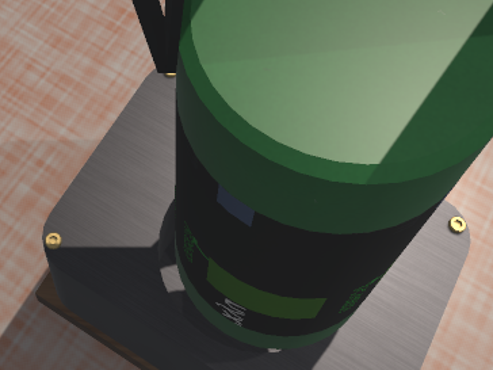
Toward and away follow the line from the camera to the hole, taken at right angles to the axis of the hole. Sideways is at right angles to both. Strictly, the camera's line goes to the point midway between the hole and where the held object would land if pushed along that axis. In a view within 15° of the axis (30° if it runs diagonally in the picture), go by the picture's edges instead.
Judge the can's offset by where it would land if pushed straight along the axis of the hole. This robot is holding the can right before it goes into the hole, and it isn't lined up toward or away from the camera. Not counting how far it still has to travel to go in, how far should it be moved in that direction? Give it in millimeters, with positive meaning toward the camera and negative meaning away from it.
-0.8 mm

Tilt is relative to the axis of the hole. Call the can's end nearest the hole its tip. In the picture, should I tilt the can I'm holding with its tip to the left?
Yes

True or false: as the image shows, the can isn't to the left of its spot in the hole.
True

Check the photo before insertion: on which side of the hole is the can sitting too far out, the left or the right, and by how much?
The right, 3.8 mm
